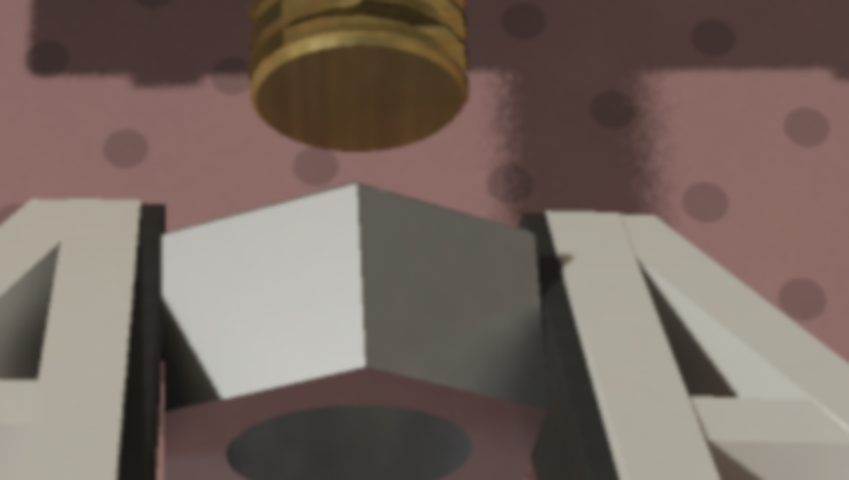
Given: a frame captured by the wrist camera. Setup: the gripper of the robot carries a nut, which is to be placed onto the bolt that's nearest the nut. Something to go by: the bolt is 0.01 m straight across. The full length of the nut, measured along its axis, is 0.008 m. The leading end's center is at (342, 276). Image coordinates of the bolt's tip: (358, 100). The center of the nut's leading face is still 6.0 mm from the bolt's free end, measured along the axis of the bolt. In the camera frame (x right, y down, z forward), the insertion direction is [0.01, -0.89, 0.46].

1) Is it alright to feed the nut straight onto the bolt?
Not yet. Move the nut 1 mm right and 5 mm closer to the camera. Then push it straight on.
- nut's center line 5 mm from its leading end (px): (346, 378)
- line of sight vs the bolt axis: 59 deg
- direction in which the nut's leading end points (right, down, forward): [-0.02, -0.89, 0.45]
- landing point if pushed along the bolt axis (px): (341, 159)
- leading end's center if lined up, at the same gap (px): (359, 221)
